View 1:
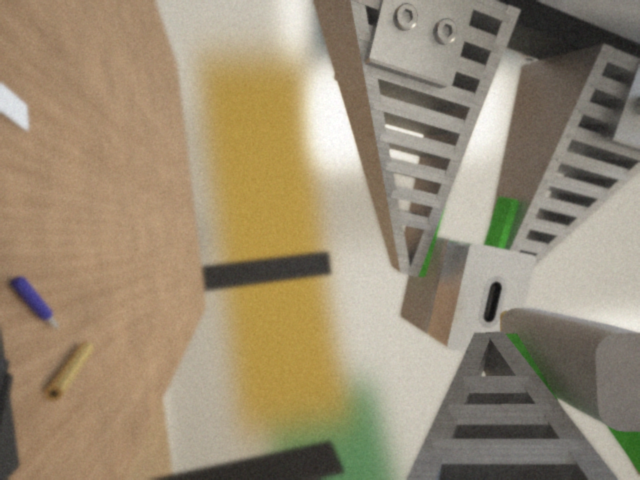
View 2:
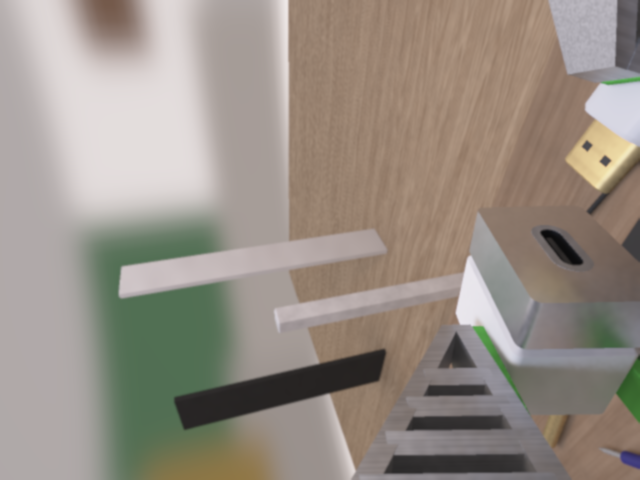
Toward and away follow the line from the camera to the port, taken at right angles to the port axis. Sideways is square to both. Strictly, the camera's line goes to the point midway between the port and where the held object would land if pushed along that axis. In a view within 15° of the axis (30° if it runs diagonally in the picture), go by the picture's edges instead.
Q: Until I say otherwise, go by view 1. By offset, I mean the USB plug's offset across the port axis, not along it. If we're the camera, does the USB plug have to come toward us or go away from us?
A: away from us
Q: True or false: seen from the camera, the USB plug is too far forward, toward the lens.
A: True
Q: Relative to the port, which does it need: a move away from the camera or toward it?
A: away
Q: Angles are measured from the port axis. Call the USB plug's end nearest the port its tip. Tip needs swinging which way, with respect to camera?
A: Toward the camera.
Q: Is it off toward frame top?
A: No
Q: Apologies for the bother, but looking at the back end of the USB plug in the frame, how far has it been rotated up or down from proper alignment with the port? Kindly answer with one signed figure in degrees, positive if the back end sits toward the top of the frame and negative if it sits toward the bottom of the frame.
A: +2°
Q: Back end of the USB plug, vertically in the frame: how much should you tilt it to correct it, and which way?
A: 2°, down
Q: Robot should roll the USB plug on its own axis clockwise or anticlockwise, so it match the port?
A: clockwise
